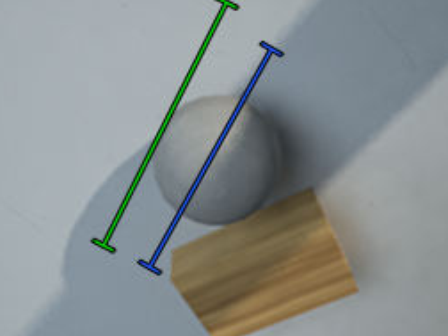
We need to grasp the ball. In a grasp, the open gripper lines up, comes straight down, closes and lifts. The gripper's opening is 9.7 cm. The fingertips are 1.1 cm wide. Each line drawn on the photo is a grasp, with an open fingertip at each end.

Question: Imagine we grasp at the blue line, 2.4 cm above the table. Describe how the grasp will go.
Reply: It's held firmly, and lifts cleanly.
